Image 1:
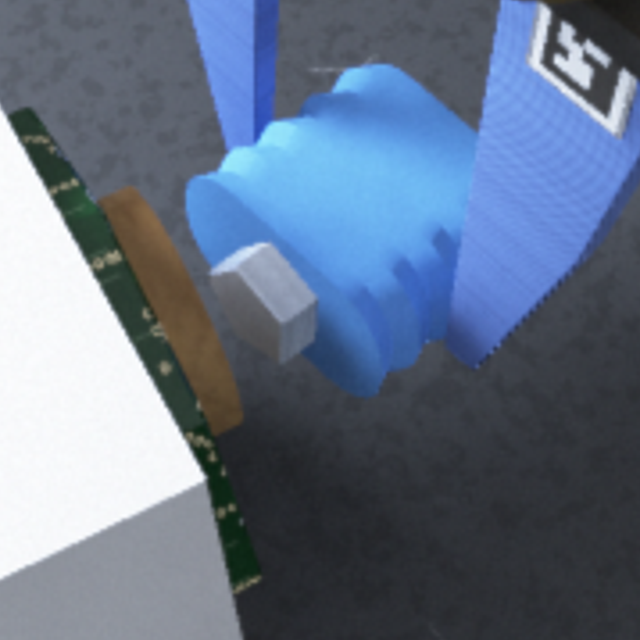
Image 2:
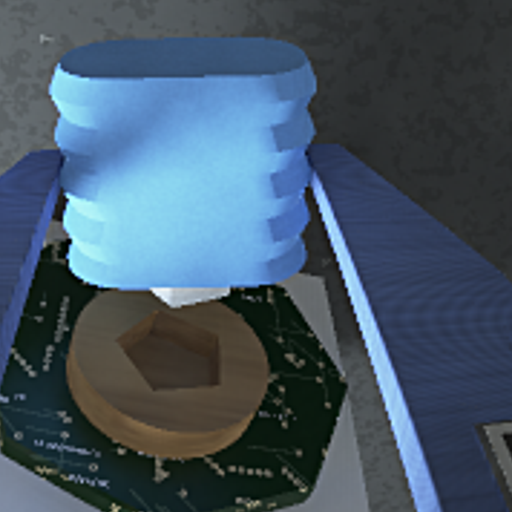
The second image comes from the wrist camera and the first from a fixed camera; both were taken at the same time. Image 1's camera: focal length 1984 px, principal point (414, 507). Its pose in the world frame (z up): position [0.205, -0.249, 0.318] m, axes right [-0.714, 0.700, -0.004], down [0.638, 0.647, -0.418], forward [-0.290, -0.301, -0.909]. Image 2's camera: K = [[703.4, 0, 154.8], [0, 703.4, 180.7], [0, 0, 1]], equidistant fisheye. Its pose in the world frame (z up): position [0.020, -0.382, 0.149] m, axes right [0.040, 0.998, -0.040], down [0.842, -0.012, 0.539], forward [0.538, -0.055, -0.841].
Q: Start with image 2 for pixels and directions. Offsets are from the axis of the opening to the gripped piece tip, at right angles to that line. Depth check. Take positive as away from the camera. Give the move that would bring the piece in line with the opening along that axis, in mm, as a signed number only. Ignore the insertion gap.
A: -10.1
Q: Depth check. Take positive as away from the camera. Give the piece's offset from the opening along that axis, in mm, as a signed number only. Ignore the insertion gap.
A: +10.1
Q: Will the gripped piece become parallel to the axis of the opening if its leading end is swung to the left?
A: yes
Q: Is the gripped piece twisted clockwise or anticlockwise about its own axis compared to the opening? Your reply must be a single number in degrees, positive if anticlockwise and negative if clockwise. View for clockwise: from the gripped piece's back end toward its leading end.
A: -0.1
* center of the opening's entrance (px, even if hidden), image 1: (183, 306)
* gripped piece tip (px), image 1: (247, 313)
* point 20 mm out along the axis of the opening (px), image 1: (298, 253)
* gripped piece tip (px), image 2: (187, 280)
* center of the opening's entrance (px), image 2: (173, 350)
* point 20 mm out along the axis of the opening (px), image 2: (201, 277)
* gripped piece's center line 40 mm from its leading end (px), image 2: (183, 89)
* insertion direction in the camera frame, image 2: [-0.24, 0.81, 0.53]
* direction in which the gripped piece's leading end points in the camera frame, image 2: [0.04, 0.90, 0.44]
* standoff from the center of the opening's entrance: 10.0 mm
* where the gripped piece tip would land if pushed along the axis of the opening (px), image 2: (174, 315)
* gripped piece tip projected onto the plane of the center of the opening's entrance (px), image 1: (191, 339)
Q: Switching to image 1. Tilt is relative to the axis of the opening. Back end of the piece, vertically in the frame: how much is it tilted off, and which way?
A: 10.6°, up
